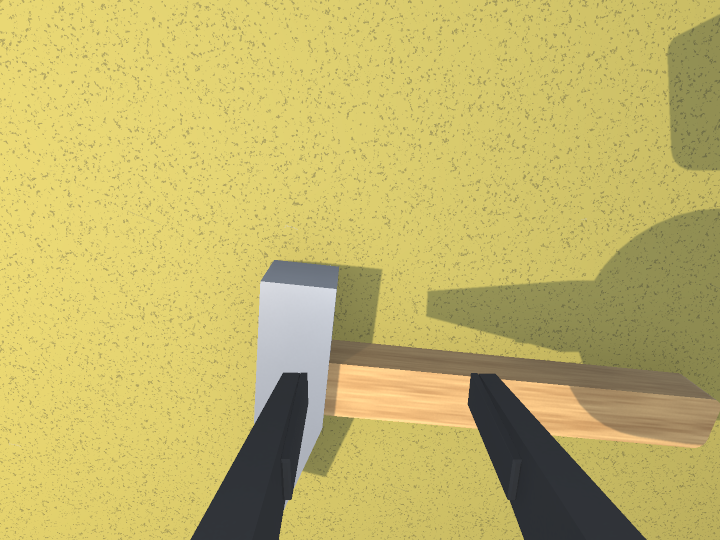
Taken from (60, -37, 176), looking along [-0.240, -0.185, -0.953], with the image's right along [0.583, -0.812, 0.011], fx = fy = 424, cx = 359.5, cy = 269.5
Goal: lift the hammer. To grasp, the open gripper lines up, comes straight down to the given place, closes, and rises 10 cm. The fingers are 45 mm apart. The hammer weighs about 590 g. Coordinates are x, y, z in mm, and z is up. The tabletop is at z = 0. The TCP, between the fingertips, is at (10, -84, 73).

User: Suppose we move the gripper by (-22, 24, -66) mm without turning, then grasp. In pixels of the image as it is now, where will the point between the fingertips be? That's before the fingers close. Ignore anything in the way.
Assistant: (301, 309)

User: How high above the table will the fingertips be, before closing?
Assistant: 7 mm

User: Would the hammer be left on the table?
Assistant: No.

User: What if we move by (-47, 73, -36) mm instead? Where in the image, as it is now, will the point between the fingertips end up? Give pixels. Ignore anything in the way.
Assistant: (137, 322)

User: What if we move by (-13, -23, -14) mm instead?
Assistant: (416, 426)
